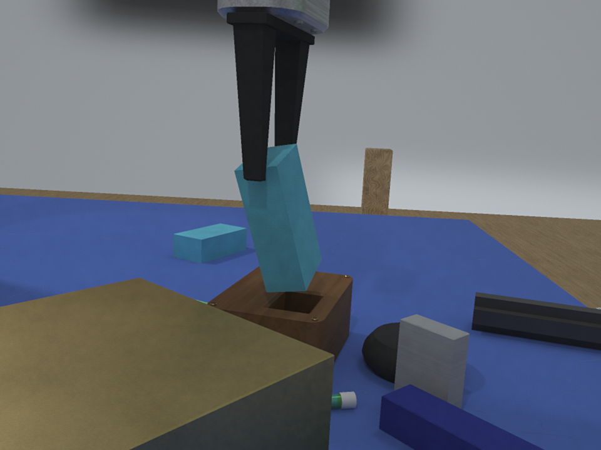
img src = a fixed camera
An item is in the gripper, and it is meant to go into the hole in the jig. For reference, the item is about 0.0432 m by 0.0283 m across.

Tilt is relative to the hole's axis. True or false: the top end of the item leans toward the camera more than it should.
True
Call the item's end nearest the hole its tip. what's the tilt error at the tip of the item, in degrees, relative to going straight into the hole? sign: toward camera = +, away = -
-12°
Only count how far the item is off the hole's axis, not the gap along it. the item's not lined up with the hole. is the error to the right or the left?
to the left
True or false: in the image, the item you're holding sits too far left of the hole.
True
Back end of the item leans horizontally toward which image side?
Left
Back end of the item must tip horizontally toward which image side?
Right
